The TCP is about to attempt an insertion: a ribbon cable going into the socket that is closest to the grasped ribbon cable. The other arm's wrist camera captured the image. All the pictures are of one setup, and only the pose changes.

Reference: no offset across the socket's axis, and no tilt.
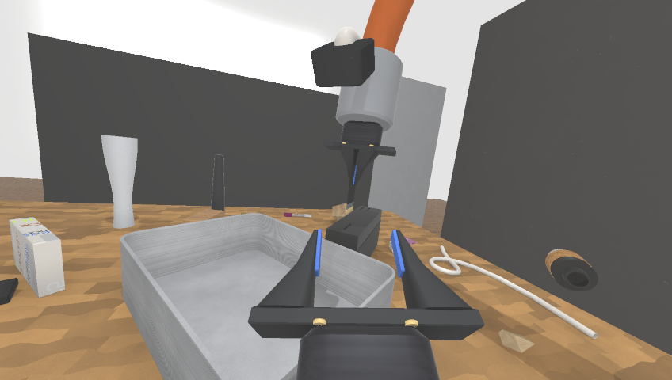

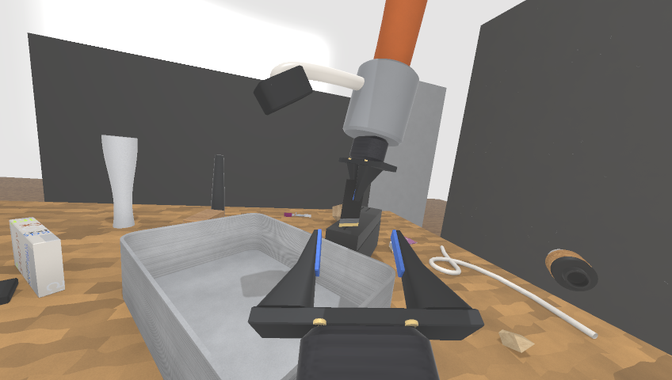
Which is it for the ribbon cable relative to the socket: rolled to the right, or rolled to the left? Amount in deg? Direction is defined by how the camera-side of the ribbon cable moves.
40° left
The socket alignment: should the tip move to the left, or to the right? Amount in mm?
1.3 mm left

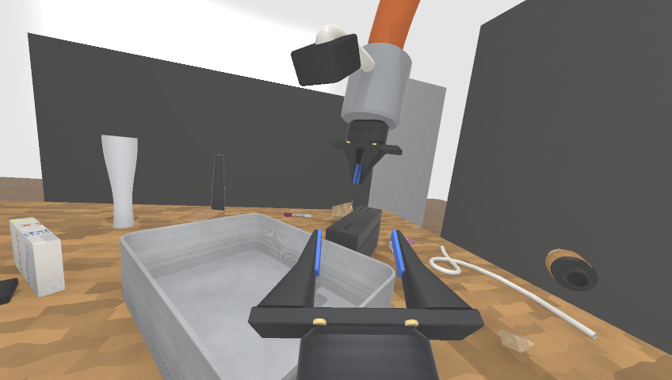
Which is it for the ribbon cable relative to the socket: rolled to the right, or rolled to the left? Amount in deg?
15° right
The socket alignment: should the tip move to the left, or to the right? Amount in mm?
0.9 mm left

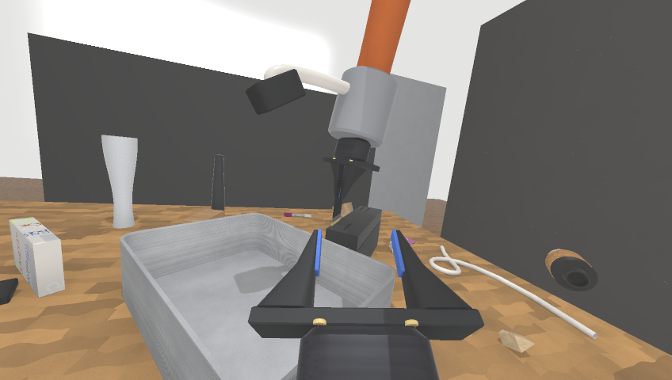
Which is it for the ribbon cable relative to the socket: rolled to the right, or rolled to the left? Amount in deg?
1° left
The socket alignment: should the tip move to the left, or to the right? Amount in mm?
15.5 mm right

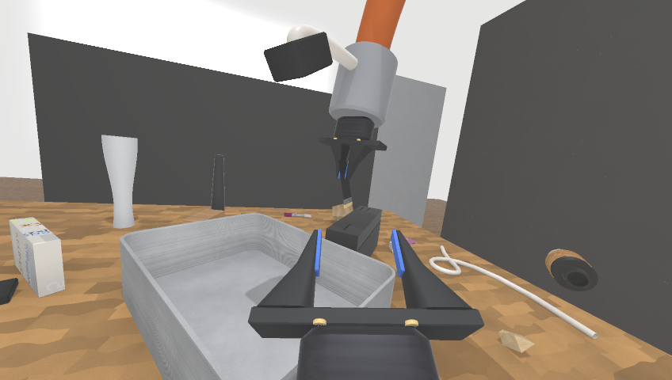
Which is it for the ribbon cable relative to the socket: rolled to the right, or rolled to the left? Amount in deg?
1° left
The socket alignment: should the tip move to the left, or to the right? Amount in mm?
1.7 mm right

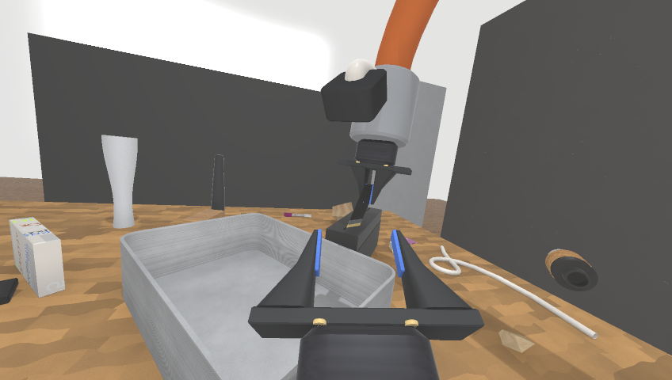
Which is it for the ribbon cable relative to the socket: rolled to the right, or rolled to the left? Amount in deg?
20° left
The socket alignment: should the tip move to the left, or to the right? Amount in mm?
7.3 mm left

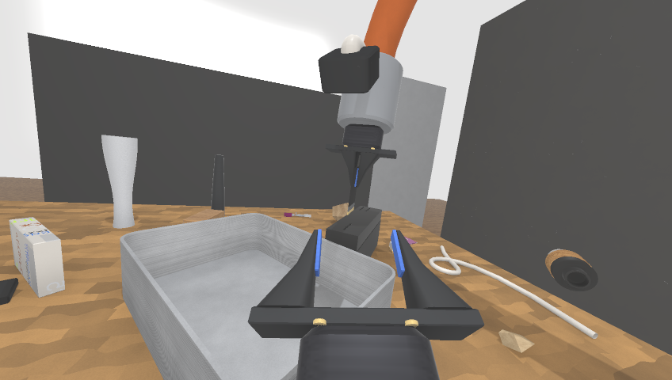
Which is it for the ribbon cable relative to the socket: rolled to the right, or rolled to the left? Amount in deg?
1° right
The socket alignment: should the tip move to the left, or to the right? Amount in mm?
1.5 mm left

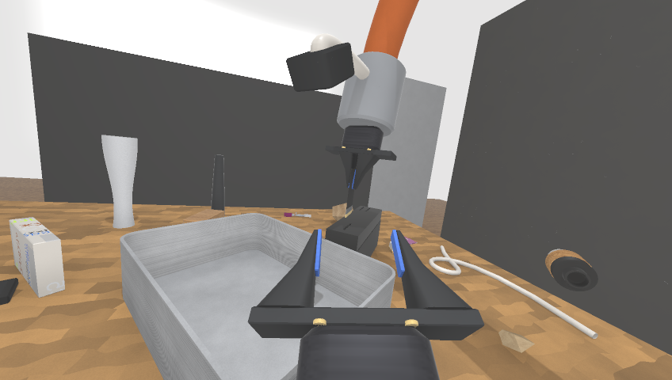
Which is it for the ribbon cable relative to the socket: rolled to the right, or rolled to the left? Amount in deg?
3° right
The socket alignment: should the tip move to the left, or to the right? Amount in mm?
0.6 mm right
